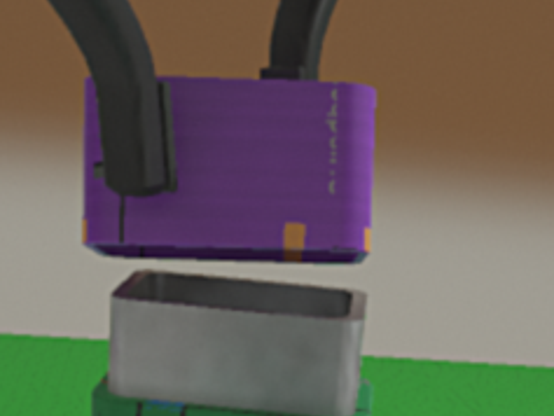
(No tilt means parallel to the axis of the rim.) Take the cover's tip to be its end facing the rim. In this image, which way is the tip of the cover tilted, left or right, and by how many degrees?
Right, 2 degrees
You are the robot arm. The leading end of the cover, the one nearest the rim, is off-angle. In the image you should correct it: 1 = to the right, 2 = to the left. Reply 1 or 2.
2
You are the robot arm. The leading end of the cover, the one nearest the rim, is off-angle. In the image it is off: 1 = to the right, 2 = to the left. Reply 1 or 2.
1
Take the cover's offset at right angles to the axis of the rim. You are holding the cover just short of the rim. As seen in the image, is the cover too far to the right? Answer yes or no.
No
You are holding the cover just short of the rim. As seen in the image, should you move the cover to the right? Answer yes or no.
Yes
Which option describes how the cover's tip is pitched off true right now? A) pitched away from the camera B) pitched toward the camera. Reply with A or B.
B
